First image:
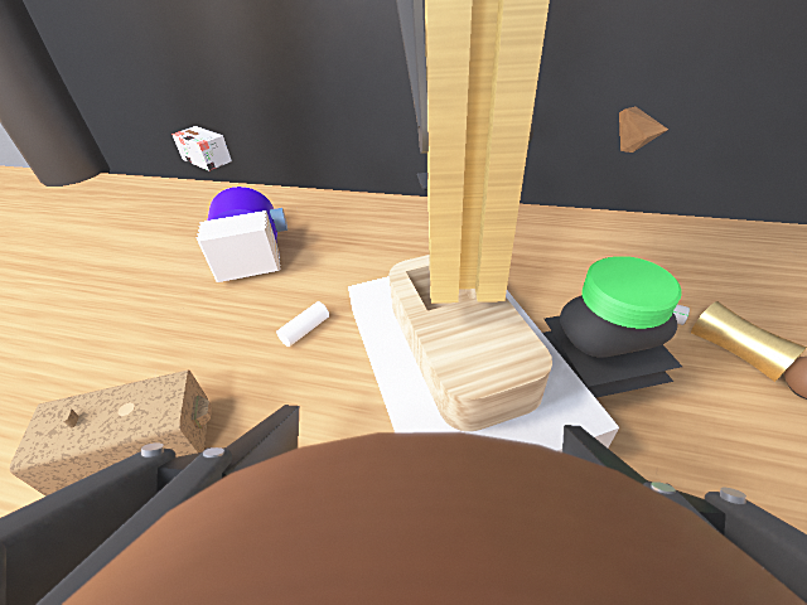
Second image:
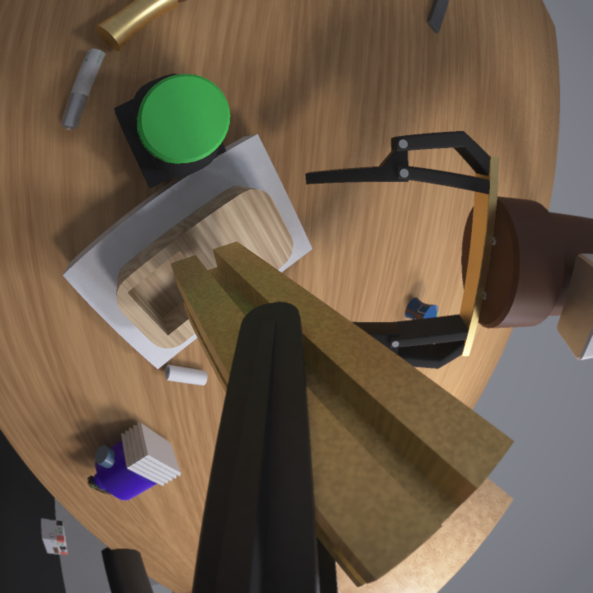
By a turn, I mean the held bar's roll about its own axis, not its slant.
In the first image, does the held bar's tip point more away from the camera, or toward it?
Away
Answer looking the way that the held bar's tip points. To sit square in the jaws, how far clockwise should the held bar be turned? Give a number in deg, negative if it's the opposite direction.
-5
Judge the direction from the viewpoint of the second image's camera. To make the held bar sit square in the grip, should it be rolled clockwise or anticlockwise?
Anticlockwise
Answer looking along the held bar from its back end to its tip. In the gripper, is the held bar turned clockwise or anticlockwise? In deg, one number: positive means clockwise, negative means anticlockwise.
5
